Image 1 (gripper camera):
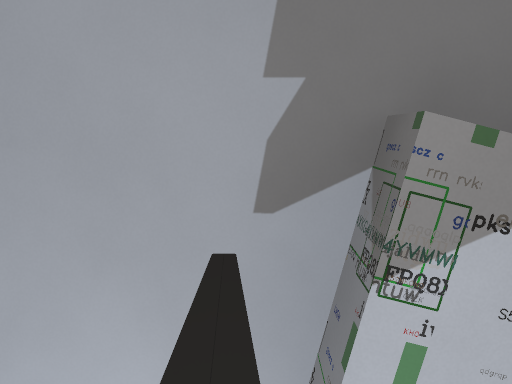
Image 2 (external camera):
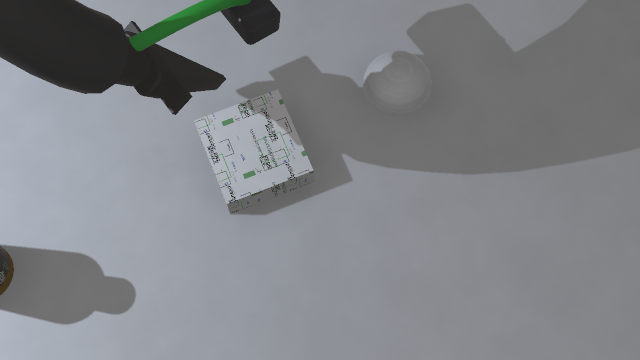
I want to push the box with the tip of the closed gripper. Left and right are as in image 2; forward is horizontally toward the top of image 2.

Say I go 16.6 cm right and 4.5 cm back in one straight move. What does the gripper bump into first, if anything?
The box
